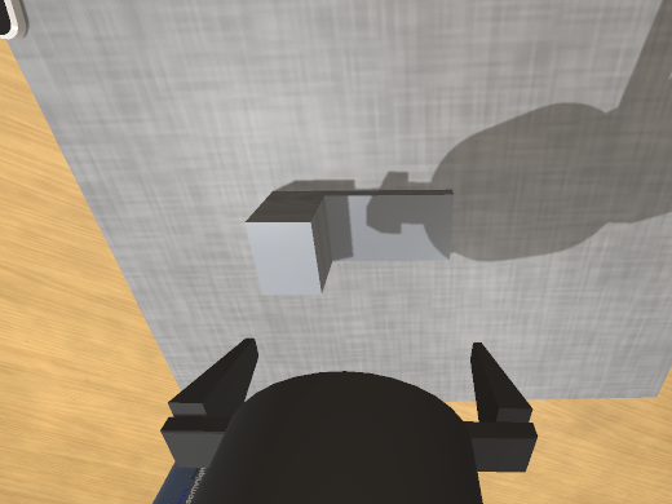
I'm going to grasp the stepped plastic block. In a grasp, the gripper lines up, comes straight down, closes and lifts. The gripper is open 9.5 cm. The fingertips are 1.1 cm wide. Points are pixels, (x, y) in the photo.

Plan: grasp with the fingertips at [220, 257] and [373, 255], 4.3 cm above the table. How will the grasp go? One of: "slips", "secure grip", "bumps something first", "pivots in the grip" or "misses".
secure grip
